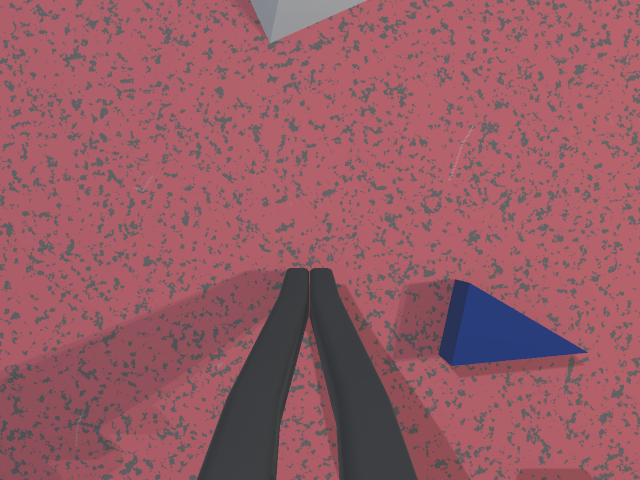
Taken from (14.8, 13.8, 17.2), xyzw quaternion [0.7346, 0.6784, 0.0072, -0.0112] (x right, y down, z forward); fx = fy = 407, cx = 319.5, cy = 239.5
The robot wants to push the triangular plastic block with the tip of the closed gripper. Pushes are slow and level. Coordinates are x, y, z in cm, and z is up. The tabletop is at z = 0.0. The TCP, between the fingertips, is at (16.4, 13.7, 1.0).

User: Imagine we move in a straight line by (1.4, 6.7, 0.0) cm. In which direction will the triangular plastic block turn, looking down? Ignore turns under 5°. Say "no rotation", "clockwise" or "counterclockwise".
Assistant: clockwise

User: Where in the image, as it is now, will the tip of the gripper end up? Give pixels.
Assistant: (479, 302)

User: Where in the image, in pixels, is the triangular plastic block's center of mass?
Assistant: (494, 329)

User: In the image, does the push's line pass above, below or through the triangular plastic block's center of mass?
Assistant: Above it

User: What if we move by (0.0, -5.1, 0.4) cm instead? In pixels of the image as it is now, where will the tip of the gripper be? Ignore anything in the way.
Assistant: (176, 293)

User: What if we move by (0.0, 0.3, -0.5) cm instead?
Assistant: (315, 280)

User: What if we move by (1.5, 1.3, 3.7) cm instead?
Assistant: (354, 338)
